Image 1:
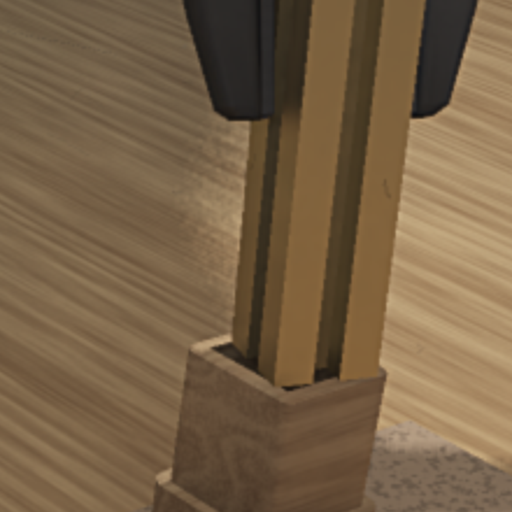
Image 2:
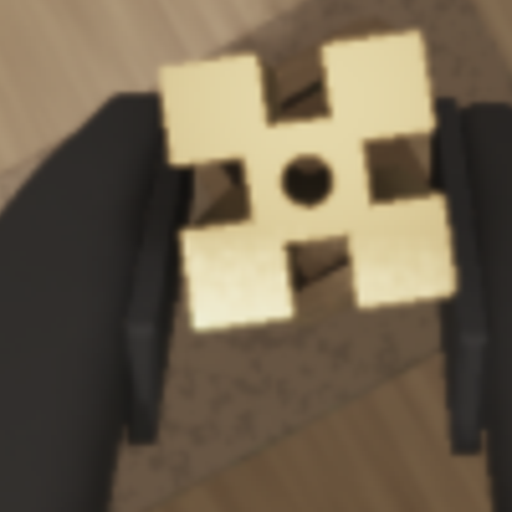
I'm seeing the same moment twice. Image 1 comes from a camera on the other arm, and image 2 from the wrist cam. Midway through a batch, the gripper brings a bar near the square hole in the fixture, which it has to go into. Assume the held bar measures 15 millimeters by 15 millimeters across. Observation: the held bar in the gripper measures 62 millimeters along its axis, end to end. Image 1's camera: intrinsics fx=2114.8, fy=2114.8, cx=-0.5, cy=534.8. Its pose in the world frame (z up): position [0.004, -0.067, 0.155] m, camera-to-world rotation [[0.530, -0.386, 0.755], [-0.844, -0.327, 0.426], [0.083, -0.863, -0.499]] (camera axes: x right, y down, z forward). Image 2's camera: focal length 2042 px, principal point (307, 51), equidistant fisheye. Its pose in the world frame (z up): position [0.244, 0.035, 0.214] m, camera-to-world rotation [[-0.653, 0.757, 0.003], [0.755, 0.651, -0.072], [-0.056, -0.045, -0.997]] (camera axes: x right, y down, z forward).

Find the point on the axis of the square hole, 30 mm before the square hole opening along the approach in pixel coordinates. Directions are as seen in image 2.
(308, 182)
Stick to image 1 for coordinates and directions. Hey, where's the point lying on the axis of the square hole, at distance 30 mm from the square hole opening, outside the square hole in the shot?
(323, 147)
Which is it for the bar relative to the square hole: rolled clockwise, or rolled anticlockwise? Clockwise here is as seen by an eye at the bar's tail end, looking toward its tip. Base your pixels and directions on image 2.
clockwise
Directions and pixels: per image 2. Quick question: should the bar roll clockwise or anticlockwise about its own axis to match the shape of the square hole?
anticlockwise
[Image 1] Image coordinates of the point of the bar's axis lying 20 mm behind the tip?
(318, 219)
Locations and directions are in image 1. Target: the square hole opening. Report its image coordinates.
(288, 357)
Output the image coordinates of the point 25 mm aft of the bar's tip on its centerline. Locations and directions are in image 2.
(309, 162)
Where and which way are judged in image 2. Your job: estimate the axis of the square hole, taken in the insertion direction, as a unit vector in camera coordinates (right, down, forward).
[0.06, 0.04, 1.00]
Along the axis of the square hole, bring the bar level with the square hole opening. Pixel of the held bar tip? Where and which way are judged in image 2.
(310, 153)
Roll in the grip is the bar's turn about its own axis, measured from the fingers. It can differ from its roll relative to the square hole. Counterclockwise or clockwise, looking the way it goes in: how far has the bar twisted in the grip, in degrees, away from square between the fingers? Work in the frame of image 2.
counterclockwise, 10 degrees
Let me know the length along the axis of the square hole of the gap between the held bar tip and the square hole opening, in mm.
0.7 mm
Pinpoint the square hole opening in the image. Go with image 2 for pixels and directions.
(327, 175)
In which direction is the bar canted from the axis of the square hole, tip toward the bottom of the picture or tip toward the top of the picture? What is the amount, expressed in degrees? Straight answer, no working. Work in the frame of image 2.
up, 1°
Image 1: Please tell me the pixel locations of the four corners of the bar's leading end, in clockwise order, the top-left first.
(231, 342), (330, 332), (377, 376), (273, 387)
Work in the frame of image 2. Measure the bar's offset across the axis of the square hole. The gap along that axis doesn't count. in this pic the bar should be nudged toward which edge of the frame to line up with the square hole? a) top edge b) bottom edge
b
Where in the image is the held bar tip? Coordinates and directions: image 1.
(303, 359)
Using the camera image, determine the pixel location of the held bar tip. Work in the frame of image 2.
(309, 153)
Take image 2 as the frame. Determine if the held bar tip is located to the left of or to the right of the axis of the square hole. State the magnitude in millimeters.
left, 1.5 mm
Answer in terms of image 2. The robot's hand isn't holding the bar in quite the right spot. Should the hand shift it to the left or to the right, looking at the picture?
It should shift it to the right.
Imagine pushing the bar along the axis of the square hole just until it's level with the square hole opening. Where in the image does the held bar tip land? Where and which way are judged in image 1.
(302, 363)
